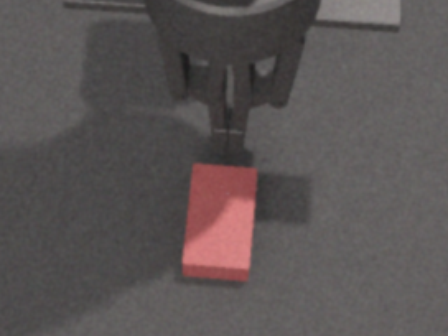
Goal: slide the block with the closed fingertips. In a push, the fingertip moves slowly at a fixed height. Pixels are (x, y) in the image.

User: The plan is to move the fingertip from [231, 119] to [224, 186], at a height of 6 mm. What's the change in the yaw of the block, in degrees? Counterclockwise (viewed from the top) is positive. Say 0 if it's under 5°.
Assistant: 0
